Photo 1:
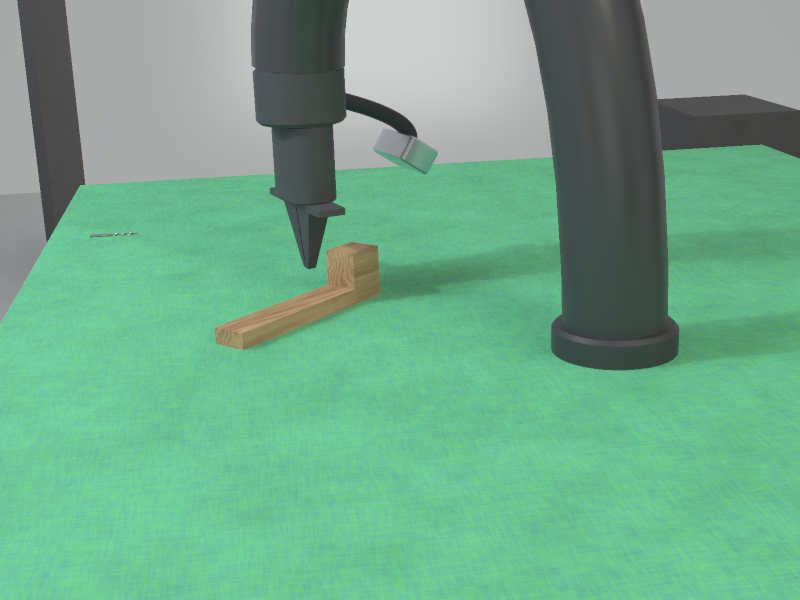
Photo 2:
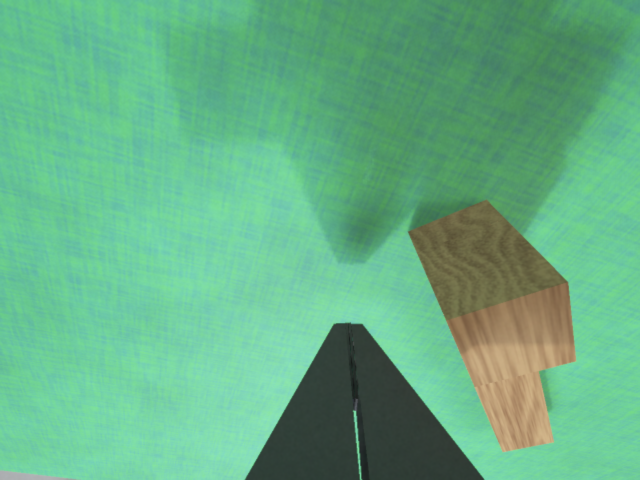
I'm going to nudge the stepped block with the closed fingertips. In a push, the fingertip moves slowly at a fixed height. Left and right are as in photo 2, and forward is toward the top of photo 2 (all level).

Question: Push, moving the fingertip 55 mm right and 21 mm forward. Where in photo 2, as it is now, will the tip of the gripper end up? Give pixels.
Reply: (514, 286)

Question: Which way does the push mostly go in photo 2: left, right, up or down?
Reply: right

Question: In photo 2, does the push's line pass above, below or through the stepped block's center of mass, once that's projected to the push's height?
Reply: Above it

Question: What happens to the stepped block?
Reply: It slides, and turns clockwise by about 25° (seen from above).
